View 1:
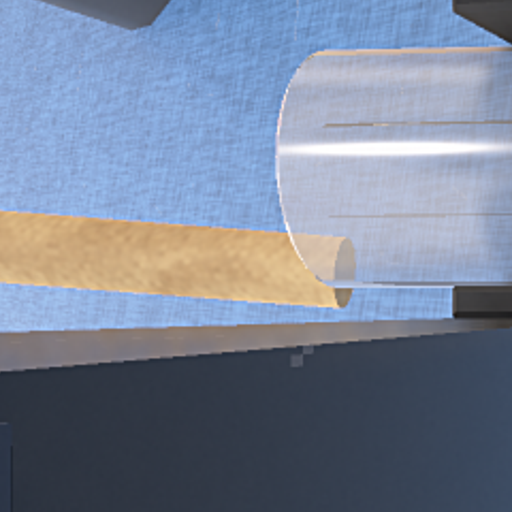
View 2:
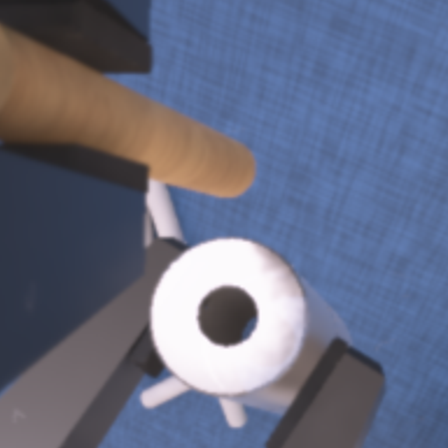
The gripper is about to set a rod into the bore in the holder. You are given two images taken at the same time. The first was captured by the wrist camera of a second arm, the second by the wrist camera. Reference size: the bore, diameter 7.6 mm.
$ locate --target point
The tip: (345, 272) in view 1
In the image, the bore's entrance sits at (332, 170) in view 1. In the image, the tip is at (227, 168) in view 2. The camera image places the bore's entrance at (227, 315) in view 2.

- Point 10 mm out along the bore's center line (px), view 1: (217, 172)
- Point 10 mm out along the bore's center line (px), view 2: (209, 305)
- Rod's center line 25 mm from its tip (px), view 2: (172, 148)
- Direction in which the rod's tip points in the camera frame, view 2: [0.21, 0.01, 0.98]
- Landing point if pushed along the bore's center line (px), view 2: (236, 179)
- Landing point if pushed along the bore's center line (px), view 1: (402, 272)
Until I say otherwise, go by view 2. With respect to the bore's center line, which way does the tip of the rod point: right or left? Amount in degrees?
1 degree right
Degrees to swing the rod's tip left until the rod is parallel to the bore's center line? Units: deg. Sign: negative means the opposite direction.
1
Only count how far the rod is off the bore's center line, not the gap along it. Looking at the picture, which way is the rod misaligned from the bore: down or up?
Up
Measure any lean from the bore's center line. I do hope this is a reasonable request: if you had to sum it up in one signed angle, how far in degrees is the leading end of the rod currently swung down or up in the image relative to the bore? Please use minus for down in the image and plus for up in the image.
+9°
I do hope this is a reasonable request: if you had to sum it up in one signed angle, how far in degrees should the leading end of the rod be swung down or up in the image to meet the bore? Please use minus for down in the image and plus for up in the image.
-9°
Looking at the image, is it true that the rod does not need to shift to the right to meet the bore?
Yes
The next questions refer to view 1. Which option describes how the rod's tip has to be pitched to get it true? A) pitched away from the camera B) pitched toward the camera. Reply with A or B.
B
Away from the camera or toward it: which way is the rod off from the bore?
away
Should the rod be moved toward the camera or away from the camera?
toward the camera
